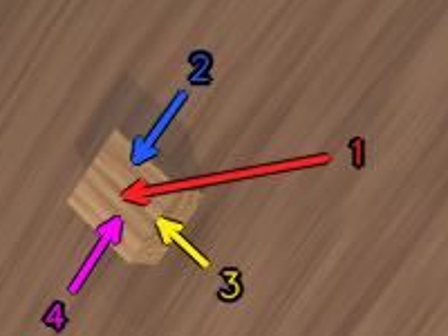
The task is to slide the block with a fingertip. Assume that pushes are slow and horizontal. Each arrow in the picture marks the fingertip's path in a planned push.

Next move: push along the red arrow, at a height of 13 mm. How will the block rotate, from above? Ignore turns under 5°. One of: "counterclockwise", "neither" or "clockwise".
clockwise
